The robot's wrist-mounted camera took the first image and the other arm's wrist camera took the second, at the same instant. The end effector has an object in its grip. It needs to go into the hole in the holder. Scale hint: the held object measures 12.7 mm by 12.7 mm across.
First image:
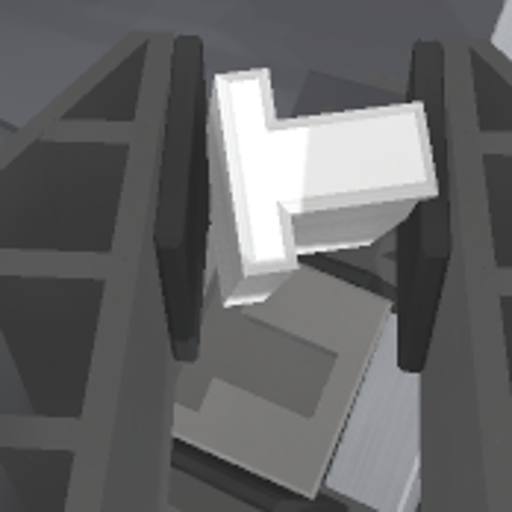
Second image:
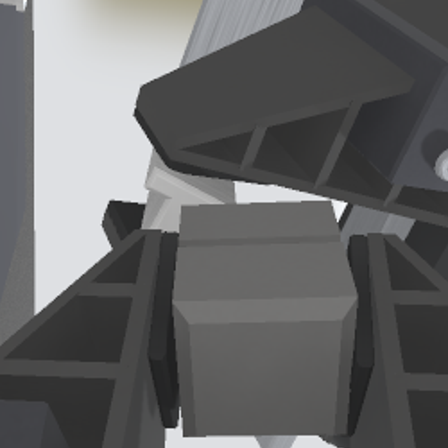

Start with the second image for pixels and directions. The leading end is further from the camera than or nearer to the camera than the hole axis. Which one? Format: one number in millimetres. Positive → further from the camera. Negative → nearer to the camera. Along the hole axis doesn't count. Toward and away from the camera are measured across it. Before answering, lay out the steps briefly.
Leading end at [174, 228], hole at [256, 265]
Gap along the axis ≈ 8.0 mm
Pushed straight in, it lands at [171, 257]
Its miss has a component of 7.5 px nearer to the camera
Scale that way ≈ 6.67 px/mm
Offset = 7.5 / 6.67 = 1.1 mm
Answer: -1.1
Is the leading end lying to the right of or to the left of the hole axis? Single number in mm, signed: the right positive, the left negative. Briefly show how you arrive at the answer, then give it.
Leading end at [174, 228], hole at [256, 265]
Gap along the axis ≈ 8.0 mm
Pushed straight in, it lands at [171, 257]
Its miss has a component of 84.6 px to the left
Scale that way ≈ 7.67 px/mm
Offset = 84.6 / 7.67 = 11.0 mm
Answer: -11.0
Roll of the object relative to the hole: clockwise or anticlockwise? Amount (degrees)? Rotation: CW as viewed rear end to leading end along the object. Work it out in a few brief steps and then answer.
Across its leading end, its midline runs from [138, 210] to [209, 246]
Matched to the hole, that would run from [134, 230] to [214, 227]
So it's rolled about 31° anticlockwise
Answer: 31° anticlockwise
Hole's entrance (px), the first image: [256, 356]
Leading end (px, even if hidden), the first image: [286, 221]
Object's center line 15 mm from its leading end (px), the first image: [307, 192]
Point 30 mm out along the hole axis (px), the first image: [242, 330]
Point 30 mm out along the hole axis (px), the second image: [248, 172]
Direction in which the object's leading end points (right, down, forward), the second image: [-0.02, 0.48, -0.88]
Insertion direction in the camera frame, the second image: [-0.04, 0.57, -0.82]
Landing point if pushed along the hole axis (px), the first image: [287, 235]
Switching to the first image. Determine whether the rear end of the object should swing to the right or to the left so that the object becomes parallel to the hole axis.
Left
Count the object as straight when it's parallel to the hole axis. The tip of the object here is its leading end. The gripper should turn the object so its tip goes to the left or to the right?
So the tip goes to the right.
